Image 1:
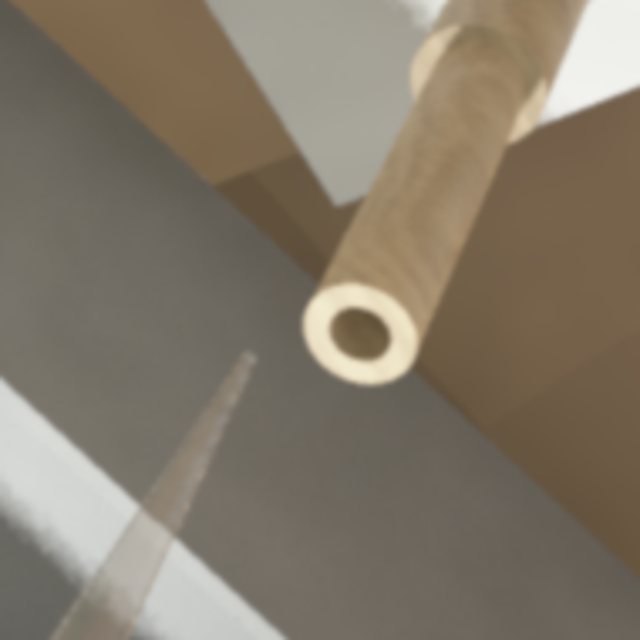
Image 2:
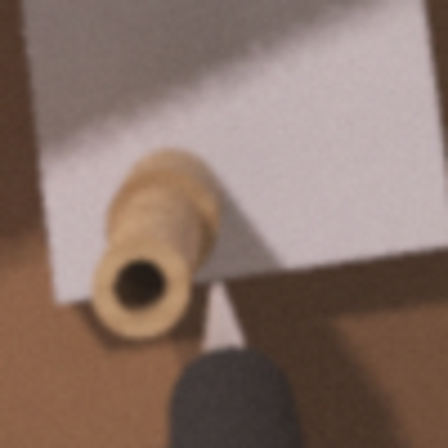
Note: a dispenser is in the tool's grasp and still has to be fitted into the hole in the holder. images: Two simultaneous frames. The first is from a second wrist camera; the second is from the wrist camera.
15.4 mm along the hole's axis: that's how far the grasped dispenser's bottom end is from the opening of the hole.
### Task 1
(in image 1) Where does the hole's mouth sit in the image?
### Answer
(360, 334)
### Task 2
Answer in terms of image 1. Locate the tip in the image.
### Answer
(249, 357)
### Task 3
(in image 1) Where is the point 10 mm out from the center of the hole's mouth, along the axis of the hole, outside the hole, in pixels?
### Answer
(329, 398)
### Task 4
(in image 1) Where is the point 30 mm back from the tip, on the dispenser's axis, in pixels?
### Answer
(129, 571)
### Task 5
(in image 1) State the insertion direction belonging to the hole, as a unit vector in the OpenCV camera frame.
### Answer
[0.36, -0.42, 0.83]
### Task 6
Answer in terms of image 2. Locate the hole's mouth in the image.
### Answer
(140, 286)
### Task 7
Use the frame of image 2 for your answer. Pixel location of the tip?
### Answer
(217, 289)
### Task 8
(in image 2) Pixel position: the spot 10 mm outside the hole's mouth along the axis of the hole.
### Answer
(134, 302)
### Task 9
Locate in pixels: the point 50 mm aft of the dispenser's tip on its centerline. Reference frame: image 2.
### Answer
(232, 419)
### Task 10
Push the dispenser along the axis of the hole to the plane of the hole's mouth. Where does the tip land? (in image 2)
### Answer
(220, 265)
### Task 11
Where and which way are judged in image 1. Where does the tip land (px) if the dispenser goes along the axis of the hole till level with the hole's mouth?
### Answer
(301, 260)
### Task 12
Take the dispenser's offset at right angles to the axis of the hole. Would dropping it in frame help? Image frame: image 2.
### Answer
Yes
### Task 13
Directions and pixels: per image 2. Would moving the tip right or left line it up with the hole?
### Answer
Left
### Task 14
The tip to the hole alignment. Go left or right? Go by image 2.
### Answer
Left
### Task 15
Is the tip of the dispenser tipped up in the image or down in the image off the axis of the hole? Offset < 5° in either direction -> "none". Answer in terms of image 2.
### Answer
none
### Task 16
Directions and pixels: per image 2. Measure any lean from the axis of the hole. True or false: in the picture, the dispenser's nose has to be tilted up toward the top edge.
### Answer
False
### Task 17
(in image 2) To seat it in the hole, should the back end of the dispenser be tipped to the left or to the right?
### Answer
left
